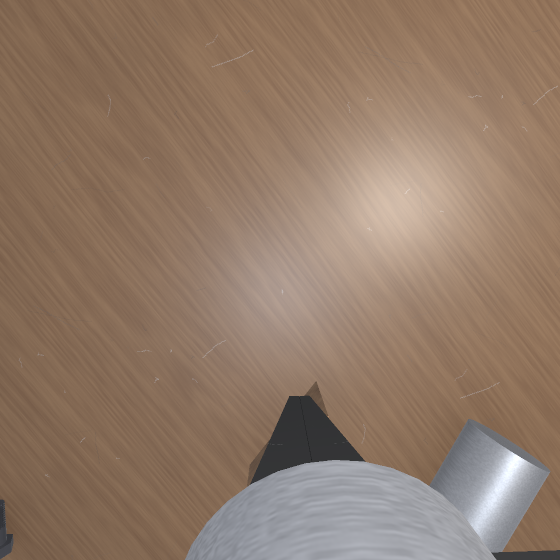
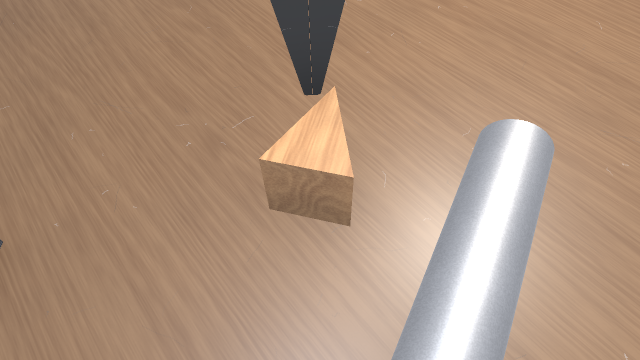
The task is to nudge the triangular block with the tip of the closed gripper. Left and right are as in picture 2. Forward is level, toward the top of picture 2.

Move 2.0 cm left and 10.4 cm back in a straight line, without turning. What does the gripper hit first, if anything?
The triangular block
